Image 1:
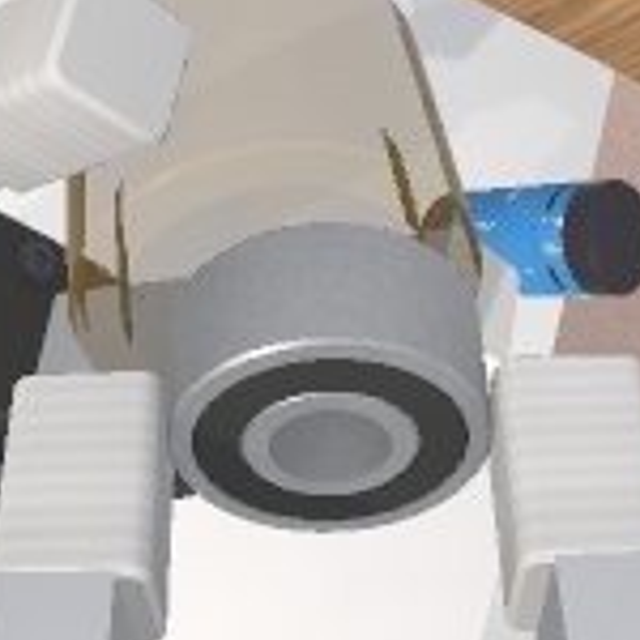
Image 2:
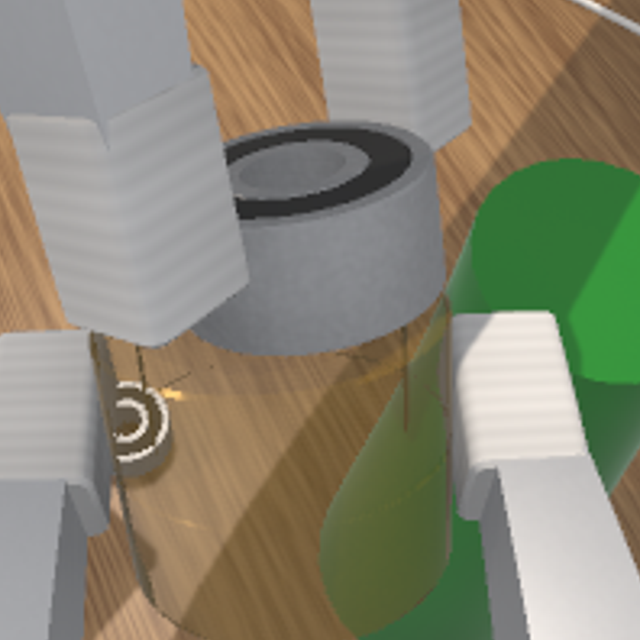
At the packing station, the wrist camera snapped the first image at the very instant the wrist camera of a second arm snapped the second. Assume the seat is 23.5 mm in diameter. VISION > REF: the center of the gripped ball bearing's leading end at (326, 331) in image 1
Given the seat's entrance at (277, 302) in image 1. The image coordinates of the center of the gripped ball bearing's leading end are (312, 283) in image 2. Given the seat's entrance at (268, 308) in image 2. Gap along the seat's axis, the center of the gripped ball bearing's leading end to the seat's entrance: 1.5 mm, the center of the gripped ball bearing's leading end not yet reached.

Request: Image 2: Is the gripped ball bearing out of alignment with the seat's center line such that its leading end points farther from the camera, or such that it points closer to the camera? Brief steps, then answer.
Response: If it were straight, the gripped ball bearing would be seen about 67° from end-on
It's seen about 63° from end-on
Its rear end leans 67 - 63 = 4° closer to the camera, so its leading end points farther from the camera
Answer: farther
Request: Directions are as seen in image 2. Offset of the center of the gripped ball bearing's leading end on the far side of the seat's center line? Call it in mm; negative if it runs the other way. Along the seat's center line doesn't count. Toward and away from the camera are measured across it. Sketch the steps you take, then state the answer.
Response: Image 2: leading end at (312, 283), seat at (268, 308)
Image 1: leading end at (326, 331), seat at (277, 302)
Let g be the gap along the axis, d the offset away from image 2's camera, and s the offset to the right in image 2
s ≈ 3.9 mm
In image 2 it looks 1.8 mm out along the axis: 0.91 g + 0.41 d - 0.01 s = 1.8
In image 1 it looks 3.2 mm across the axis (right is positive): 0.8 d + 0.6 s = 3.2
Solving: g = 1.5 mm, d = 1.1 mm
Answer: 1.1
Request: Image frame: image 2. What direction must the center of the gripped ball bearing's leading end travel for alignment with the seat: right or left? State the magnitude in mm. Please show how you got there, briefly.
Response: Leading end at (312, 283), seat at (268, 308)
Gap along the axis ≈ 1.5 mm
Pushed straight in, it lands at (313, 298)
Its miss has a component of 45.5 px right
Scale that way ≈ 11.66 px/mm
Offset = 45.5 / 11.66 = 3.9 mm
Answer: left, 3.9 mm
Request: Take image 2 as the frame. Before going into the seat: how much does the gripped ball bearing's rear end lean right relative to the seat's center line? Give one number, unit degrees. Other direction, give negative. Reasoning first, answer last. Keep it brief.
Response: Leading end at (312, 283)
10 mm back along its center line: (293, 175)
If it were straight, that would be at (302, 171)
The difference has a component of 9.7 px left
At about 12.27 px/mm, that's 9.7 / 12.27 = 0.8 mm
Its rear end leans asin(0.8 / 10) = 5° that way, so its leading end points right
Answer: -5
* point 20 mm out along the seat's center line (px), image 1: (314, 530)
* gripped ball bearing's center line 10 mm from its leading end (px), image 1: (330, 439)
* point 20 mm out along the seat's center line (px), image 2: (245, 76)
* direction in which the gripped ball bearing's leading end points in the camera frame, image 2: [0.17, 0.83, 0.53]
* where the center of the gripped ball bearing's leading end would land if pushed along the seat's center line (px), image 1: (323, 317)
